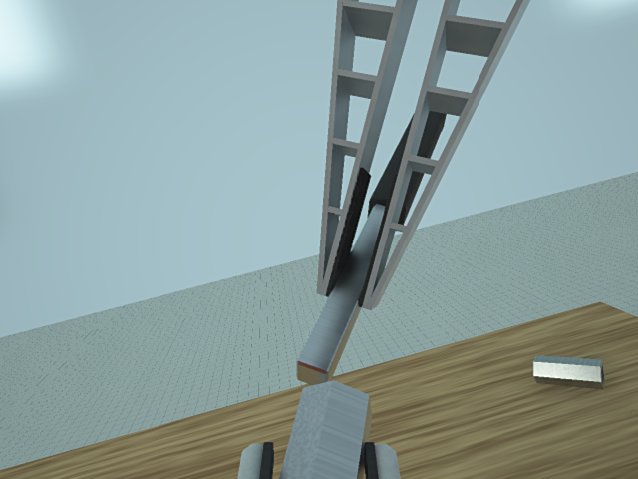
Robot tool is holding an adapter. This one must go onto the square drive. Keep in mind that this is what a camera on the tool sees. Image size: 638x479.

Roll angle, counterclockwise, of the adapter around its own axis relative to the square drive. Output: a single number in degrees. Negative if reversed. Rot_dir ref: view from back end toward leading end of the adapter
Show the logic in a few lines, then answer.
Across its leading end, its midline runs from (305, 387) to (370, 413)
Matched to the square drive, that would run from (303, 393) to (373, 408)
So it's rolled about 20° clockwise
Answer: -20
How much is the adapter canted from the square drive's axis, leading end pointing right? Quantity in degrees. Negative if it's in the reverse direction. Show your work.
Leading end at (338, 400)
20 mm back along its center line: (323, 476)
If it were straight, that would be at (310, 471)
The difference has a component of 13.6 px right
At about 4.21 px/mm, that's 13.6 / 4.21 = 3.2 mm
Its back end leans asin(3.2 / 20) = 9° that way, so its leading end points left
Answer: -9
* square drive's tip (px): (311, 377)
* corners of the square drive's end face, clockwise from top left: (297, 364), (325, 374), (324, 389), (298, 380)
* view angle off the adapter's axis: 62°
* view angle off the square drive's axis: 61°
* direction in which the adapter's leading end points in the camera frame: [0.21, -0.67, 0.72]
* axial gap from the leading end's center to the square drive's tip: 3.1 mm
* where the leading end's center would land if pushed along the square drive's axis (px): (341, 391)
